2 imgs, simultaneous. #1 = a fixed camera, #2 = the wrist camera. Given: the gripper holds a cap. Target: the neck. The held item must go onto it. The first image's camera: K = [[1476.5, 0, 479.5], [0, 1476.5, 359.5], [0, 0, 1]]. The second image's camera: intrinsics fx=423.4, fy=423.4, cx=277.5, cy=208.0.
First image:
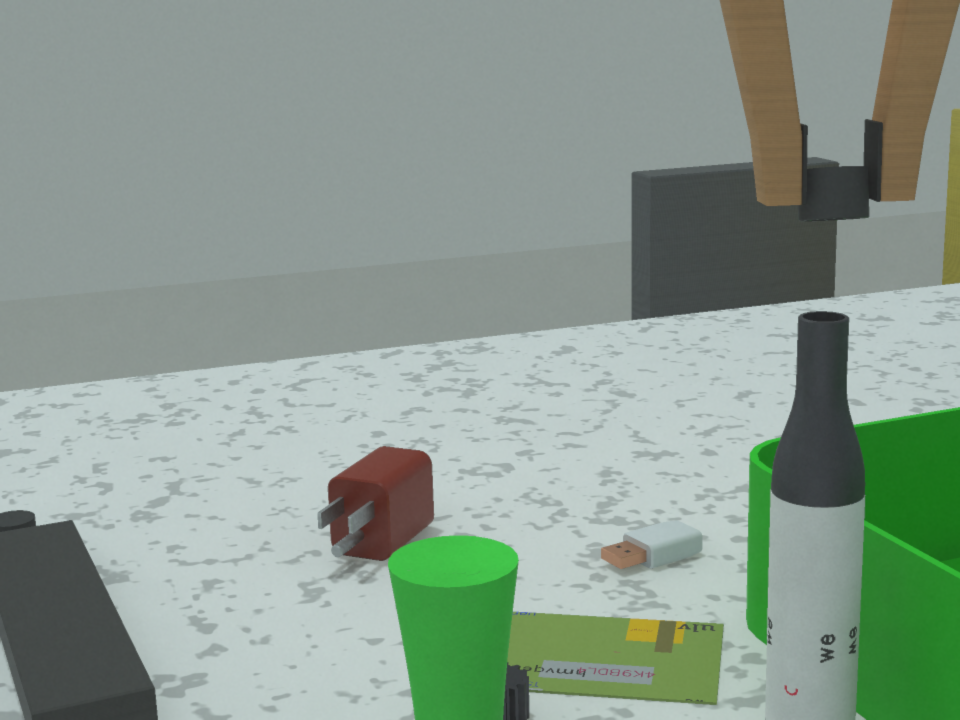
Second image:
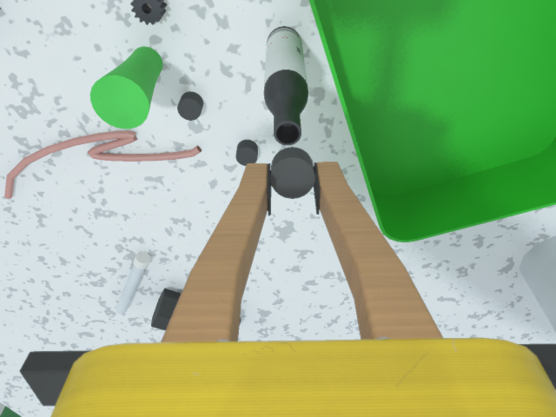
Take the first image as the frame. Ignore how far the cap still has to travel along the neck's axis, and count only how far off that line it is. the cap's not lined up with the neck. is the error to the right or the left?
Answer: to the right
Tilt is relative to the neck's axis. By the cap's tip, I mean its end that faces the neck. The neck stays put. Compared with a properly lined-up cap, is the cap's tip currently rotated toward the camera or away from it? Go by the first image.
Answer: The tip is rotated 12° toward the camera.
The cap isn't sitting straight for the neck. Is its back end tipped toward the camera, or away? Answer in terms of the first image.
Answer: Away
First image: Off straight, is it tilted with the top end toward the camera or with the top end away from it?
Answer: Top away
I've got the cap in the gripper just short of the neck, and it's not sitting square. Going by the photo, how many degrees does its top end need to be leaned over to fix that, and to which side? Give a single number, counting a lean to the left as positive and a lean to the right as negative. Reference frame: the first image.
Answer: -4°
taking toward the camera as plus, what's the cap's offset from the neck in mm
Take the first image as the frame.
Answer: +1.0 mm
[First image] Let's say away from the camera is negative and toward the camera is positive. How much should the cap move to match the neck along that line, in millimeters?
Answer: -1.0 mm
